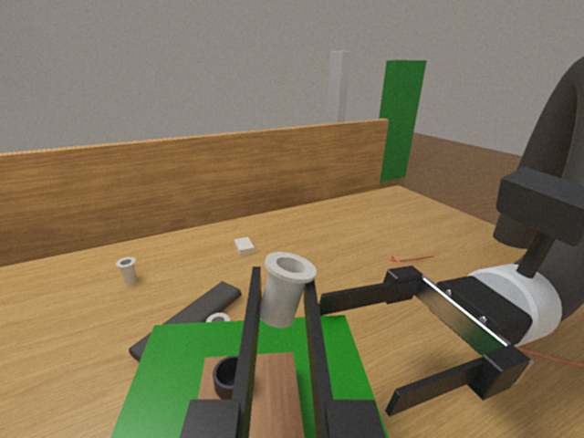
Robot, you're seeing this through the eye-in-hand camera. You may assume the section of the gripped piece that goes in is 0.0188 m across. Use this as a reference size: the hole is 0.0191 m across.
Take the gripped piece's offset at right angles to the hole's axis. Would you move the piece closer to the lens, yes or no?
No
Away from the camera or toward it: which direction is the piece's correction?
Away from the camera.
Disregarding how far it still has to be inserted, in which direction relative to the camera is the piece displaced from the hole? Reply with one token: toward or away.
toward
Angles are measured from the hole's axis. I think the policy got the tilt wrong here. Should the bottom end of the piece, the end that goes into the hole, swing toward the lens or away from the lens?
away
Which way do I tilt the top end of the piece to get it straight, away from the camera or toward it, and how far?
Toward the camera, 4 degrees
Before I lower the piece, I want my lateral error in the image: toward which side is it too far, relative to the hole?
The right.
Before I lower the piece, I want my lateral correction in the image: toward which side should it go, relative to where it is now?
The left.
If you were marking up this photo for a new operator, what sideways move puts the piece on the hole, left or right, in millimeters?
Left, 25.4 mm
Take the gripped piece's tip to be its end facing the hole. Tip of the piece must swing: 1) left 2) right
2
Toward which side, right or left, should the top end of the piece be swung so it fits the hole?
left
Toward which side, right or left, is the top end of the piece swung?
right
